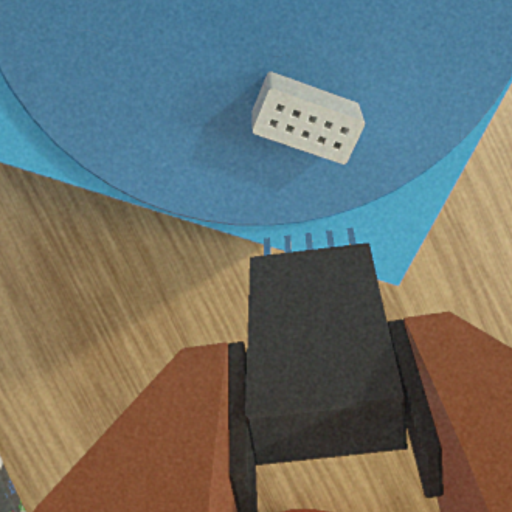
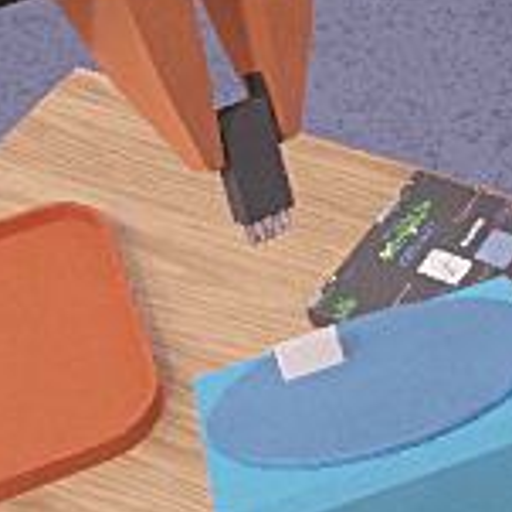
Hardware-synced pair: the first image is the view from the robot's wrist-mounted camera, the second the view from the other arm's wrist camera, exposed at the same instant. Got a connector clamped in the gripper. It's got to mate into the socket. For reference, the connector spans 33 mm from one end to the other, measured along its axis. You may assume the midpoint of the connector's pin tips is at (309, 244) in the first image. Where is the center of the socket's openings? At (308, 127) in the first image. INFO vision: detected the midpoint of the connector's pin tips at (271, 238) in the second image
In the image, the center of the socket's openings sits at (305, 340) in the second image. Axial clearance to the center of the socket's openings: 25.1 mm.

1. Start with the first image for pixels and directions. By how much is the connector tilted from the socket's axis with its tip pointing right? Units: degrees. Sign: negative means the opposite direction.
1
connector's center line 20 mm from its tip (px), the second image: (249, 158)
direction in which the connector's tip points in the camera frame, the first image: [-0.01, -0.47, 0.88]
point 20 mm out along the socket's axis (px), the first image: (320, 192)
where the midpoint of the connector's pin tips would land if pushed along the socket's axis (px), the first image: (297, 155)
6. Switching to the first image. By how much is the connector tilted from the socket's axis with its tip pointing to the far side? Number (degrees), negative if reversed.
2
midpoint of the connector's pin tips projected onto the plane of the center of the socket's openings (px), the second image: (302, 334)
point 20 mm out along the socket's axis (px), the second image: (280, 263)
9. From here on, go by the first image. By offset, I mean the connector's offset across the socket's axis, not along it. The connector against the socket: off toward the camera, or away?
away
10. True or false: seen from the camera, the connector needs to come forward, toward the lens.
True
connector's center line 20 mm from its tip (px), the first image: (319, 345)
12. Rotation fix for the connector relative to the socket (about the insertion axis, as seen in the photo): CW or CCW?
CW
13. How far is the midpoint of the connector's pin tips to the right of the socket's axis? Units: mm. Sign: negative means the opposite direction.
-2.4
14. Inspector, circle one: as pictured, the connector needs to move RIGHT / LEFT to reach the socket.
Right
